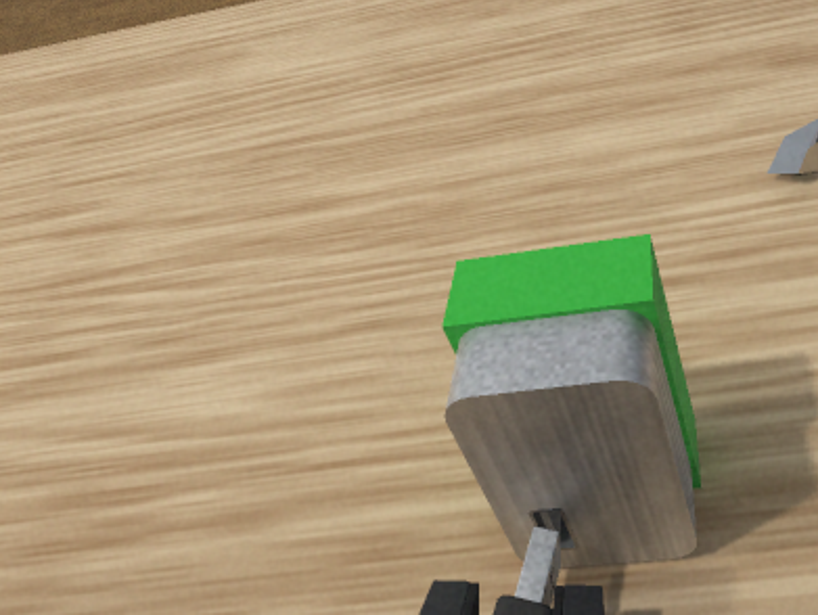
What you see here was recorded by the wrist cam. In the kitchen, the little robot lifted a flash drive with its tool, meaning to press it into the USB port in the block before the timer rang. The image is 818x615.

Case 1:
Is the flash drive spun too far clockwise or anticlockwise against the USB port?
clockwise
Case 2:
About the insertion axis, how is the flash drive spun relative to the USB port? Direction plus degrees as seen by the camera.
CW 13°
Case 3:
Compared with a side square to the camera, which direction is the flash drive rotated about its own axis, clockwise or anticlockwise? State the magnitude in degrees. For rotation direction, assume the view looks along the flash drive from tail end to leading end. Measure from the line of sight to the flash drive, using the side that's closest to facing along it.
9° anticlockwise
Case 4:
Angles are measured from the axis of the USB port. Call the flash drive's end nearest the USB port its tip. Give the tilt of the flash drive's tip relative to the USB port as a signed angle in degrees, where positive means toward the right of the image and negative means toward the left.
+11°
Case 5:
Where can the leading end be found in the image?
(547, 544)
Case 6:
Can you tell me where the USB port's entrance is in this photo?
(554, 530)
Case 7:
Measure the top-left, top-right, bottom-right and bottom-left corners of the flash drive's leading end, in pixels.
(533, 524), (559, 530), (561, 563), (536, 557)
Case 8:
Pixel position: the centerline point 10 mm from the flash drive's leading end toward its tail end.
(532, 606)
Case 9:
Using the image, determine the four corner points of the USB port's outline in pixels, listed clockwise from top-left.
(531, 512), (559, 510), (575, 547), (549, 549)
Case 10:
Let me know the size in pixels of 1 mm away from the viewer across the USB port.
3.0
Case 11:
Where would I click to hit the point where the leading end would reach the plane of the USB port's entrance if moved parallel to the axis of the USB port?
(548, 531)
